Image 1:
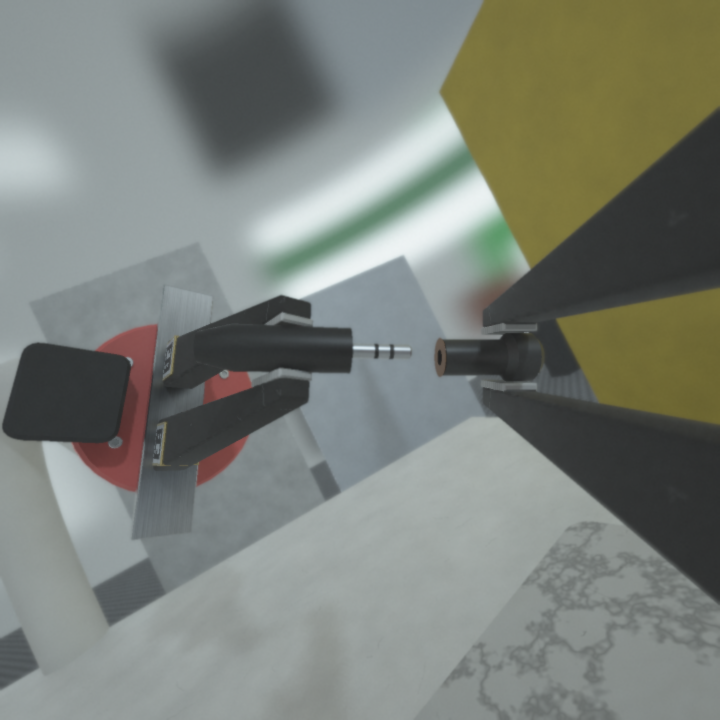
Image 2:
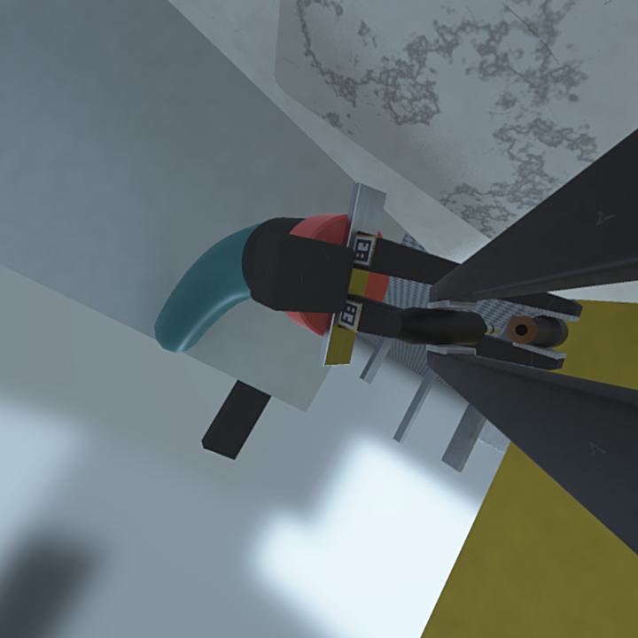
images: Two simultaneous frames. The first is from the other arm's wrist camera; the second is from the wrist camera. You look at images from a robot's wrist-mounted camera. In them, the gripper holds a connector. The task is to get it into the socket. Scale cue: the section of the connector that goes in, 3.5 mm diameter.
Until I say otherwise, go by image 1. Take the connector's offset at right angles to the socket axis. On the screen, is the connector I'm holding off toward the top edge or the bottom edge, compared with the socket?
top
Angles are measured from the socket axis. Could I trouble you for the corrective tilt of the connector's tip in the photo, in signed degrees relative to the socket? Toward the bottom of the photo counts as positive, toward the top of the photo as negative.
-2°
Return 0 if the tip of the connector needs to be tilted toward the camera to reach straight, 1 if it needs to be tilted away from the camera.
0
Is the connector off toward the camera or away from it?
toward
